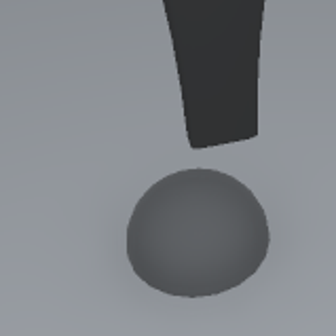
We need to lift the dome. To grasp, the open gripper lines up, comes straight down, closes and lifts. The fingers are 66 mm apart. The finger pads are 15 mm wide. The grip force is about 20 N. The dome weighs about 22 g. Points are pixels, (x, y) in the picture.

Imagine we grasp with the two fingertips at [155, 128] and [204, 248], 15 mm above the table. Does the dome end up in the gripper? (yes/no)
no
